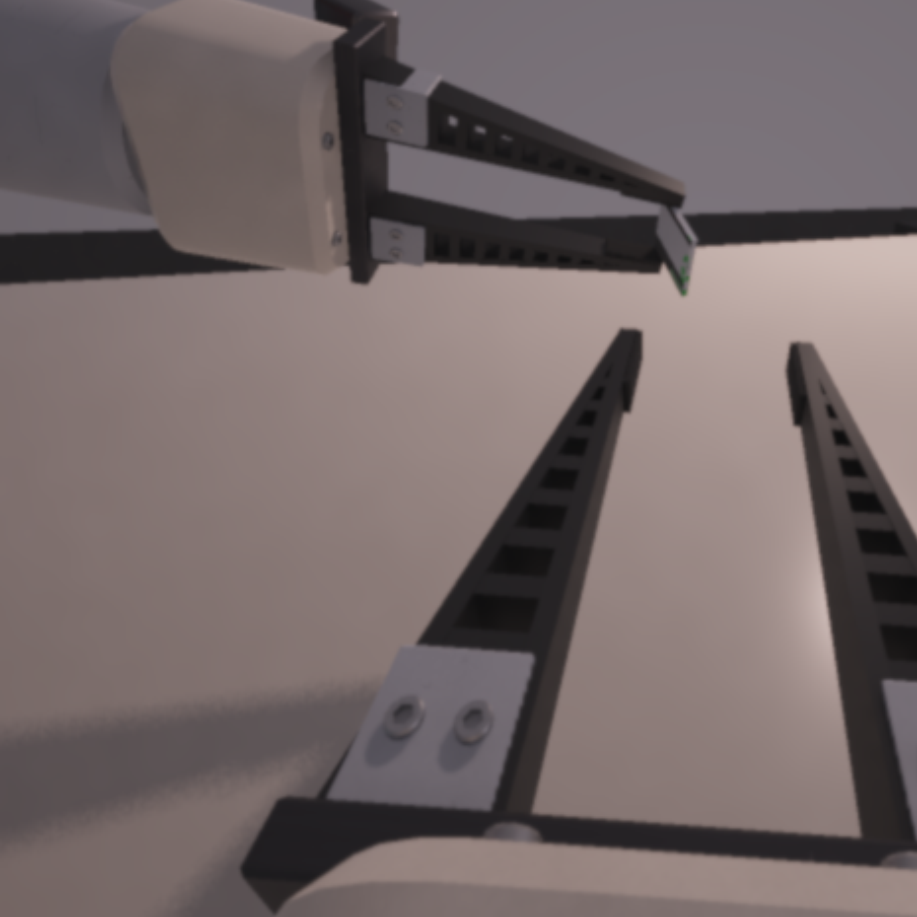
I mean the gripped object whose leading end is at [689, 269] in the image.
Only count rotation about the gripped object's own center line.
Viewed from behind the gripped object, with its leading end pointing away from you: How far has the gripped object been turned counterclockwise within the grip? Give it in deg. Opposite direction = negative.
-8
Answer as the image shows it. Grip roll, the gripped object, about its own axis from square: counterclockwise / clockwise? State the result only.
Counterclockwise
